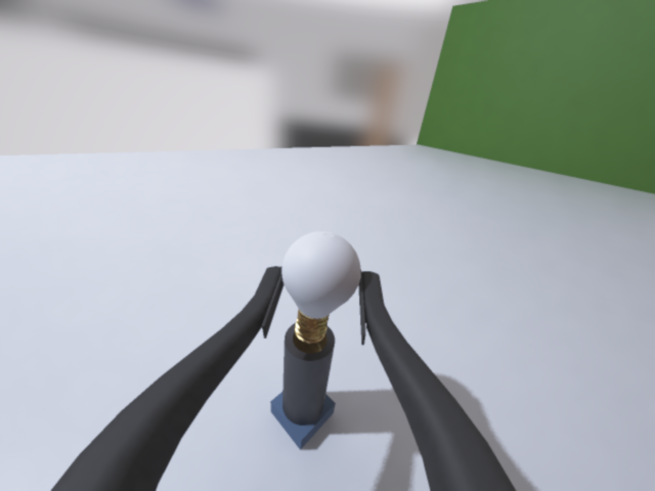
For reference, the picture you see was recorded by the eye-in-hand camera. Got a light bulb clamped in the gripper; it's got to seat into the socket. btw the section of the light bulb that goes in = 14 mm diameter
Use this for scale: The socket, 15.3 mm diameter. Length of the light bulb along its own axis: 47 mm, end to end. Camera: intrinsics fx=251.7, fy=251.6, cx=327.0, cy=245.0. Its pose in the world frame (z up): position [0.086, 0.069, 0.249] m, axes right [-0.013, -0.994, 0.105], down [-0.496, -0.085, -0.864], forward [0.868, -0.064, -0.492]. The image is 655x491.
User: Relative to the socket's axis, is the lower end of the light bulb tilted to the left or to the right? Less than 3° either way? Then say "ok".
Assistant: Left

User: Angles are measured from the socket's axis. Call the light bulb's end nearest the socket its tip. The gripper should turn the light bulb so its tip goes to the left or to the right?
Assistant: So the tip goes to the right.

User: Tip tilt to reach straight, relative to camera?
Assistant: 6° away from the camera.

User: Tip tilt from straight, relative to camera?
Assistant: 6° toward the camera.

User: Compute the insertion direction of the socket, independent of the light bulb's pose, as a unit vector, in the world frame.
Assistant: [0.00, 0.00, -1.00]

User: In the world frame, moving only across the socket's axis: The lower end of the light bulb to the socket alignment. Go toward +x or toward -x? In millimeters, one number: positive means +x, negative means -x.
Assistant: -2.1

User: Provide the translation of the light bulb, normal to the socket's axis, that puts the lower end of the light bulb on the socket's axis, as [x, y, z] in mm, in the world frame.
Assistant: [-2.1, -0.2, 0.0]

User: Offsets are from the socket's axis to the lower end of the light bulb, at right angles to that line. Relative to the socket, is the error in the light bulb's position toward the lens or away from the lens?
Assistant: Away from the lens

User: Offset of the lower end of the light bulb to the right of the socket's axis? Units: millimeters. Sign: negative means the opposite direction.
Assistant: -0.2

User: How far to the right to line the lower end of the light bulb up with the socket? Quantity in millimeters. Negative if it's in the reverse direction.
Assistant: +0.2
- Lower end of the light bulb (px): (310, 332)
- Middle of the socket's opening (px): (310, 338)
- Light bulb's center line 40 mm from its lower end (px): (325, 252)
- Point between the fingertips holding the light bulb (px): (322, 272)
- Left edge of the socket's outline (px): (292, 336)
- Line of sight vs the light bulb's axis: 47°
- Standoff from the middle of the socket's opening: 1.4 mm
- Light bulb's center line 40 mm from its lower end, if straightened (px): (317, 256)
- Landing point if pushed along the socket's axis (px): (309, 334)
